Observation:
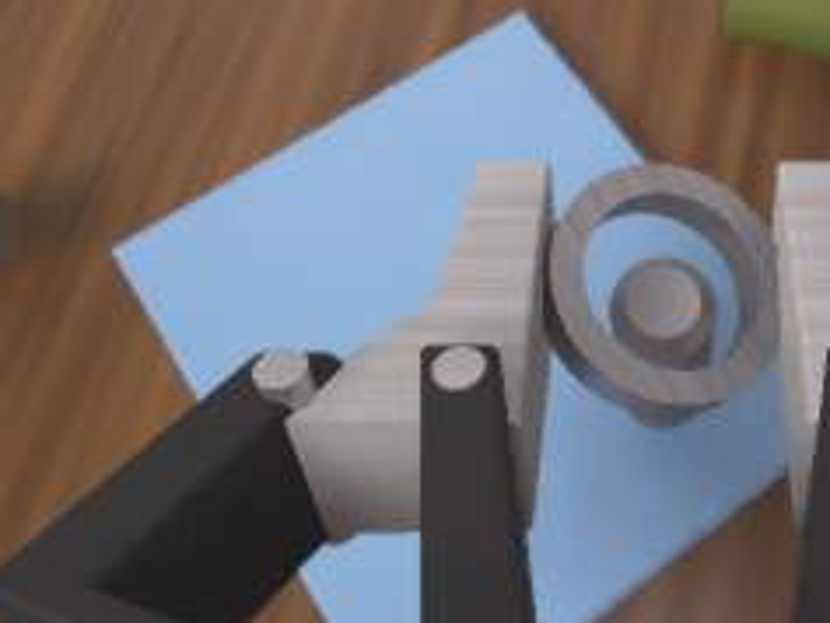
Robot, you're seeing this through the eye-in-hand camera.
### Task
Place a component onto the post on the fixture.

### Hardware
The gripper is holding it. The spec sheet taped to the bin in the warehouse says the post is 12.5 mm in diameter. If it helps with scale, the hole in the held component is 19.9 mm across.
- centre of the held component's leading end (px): (655, 297)
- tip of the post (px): (663, 301)
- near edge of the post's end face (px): (663, 337)
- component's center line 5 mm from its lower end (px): (672, 281)
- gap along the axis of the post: 5 mm
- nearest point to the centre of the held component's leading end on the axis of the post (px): (663, 286)
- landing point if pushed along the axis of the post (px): (656, 311)
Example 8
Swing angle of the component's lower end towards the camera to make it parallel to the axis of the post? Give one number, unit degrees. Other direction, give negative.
-0.9
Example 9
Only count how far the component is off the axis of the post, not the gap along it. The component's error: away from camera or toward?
Toward the camera.
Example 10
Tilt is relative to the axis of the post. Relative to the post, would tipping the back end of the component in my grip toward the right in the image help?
No
